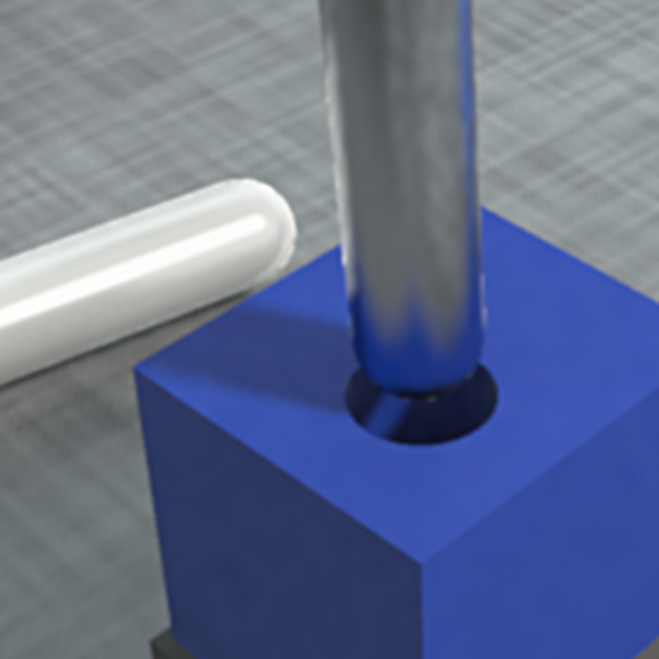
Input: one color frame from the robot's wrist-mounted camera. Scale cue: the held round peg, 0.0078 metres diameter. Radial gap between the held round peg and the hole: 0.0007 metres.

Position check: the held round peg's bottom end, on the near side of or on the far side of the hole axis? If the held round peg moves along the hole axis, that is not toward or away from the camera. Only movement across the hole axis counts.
far side
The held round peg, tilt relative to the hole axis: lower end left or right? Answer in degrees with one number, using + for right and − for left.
2
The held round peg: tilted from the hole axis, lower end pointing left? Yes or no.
no
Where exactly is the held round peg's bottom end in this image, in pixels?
(421, 384)
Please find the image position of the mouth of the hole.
(421, 394)
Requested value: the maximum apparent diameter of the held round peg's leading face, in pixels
60 px
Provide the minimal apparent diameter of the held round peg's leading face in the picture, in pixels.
38 px
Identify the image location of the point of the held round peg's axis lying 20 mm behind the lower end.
(401, 91)
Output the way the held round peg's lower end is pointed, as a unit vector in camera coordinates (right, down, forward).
[0.01, 0.74, 0.67]
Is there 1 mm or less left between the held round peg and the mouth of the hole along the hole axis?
yes
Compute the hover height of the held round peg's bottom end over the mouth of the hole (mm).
0.2 mm
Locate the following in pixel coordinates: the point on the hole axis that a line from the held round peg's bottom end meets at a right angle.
(421, 392)
